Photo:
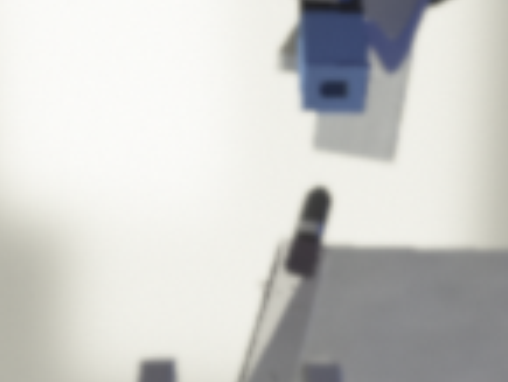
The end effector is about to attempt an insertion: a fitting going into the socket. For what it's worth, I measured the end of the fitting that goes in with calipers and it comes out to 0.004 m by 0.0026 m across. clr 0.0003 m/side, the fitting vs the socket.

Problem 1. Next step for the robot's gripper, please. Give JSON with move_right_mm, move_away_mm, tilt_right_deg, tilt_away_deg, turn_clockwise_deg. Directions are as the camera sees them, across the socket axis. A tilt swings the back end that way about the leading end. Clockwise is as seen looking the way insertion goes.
{"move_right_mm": 2.8, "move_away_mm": 1.3, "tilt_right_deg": 12, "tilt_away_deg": 2, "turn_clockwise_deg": 0}

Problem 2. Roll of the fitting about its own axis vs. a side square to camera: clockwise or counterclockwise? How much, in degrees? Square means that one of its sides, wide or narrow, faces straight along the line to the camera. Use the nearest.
Unclear from this view: somewhere between 2° counterclockwise and 37° counterclockwise. I'd look again from closer, or from another side.
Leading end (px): (321, 188)
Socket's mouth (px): (334, 89)
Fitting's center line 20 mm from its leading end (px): (293, 288)
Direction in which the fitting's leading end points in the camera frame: [0.22, -0.75, 0.62]
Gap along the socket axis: 25.1 mm
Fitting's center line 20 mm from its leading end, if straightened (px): (327, 291)
